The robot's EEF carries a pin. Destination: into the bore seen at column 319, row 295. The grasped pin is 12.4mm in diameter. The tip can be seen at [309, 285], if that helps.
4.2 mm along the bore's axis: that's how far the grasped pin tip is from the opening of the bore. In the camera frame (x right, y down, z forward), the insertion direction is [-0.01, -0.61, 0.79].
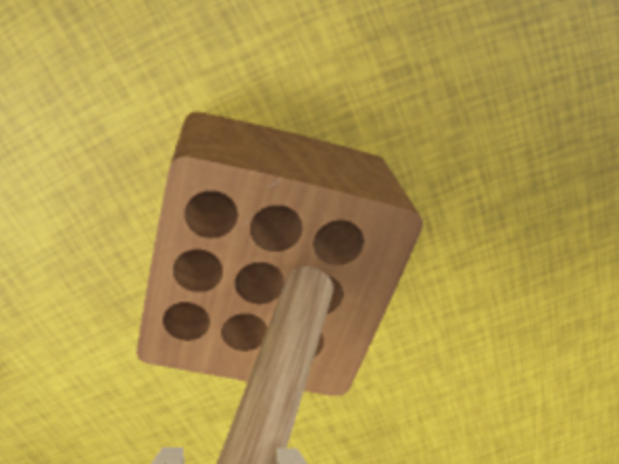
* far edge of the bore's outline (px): [323, 315]
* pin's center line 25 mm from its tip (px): [286, 355]
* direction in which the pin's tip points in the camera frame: [0.29, -0.71, 0.64]
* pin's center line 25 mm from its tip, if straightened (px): [320, 344]
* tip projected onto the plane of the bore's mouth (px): [307, 277]
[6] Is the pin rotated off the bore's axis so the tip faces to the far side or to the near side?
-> near side
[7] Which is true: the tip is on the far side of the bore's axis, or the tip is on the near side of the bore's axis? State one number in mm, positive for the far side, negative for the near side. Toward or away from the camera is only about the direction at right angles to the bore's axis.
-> -7
